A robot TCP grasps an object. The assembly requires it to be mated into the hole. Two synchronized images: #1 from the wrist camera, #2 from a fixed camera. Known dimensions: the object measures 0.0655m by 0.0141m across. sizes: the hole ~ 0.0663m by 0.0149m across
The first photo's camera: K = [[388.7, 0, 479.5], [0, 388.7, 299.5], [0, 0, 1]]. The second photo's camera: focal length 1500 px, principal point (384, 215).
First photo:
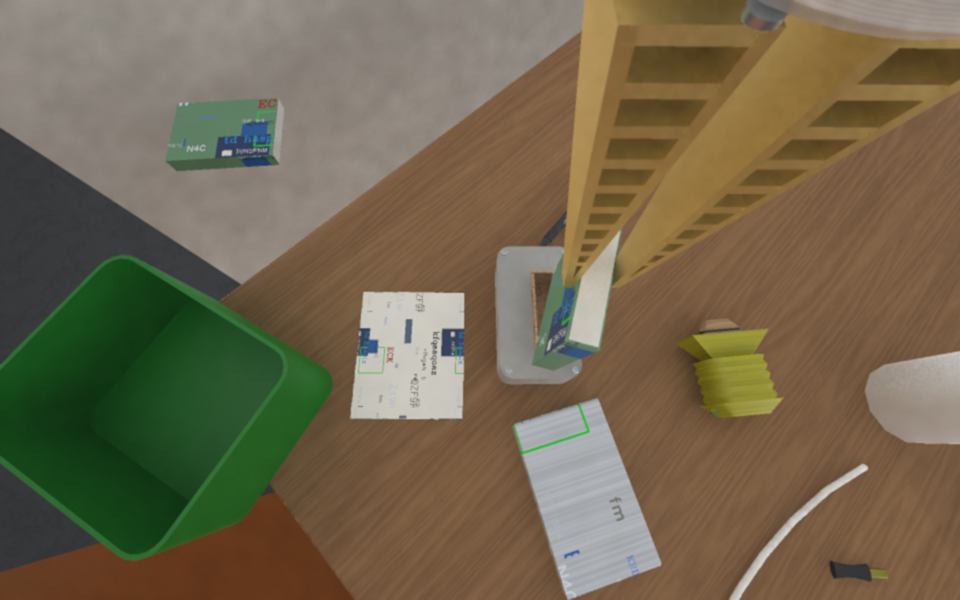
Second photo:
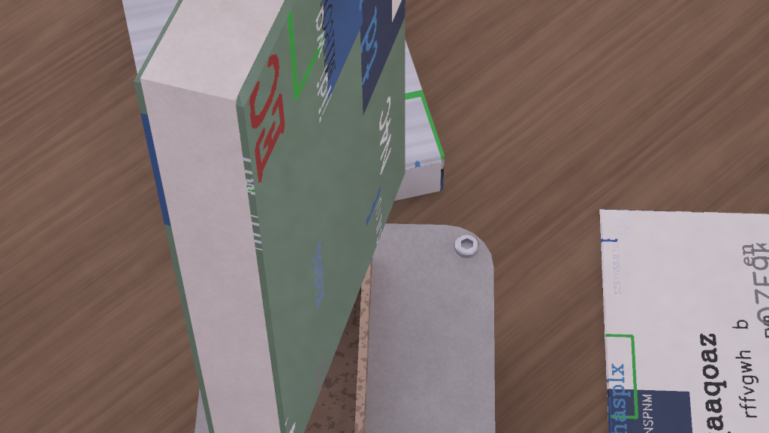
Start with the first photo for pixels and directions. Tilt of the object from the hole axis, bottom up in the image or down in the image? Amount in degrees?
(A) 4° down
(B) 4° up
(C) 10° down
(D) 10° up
B
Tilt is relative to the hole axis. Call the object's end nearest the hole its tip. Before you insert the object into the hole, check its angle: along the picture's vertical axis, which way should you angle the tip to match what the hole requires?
Down
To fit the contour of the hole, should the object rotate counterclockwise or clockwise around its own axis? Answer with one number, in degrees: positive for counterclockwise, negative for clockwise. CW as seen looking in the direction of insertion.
16
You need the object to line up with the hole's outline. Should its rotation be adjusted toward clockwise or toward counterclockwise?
It should be adjusted toward counterclockwise.
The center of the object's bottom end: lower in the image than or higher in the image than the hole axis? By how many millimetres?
lower, 9 mm
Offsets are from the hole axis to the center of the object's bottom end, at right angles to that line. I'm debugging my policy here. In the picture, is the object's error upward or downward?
Downward
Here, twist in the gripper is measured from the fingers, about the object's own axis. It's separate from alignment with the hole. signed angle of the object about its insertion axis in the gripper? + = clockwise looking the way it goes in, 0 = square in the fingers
+16°
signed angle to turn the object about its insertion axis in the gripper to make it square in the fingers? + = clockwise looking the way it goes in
-16°
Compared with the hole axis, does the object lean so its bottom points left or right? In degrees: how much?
0°
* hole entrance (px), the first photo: (546, 315)
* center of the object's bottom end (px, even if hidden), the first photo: (553, 319)
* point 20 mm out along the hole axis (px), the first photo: (552, 306)
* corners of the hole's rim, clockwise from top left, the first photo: (533, 272), (554, 272), (560, 361), (539, 362)
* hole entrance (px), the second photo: (316, 398)
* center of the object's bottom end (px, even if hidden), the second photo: (314, 302)
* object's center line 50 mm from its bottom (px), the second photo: (299, 123)
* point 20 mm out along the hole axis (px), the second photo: (311, 348)
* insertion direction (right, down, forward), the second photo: [0.01, 0.55, 0.84]
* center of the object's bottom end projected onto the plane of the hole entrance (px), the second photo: (320, 357)
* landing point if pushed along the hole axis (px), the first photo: (547, 327)
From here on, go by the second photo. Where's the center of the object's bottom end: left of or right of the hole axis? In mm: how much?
right, 1 mm
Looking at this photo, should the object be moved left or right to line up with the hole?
It should be moved left.
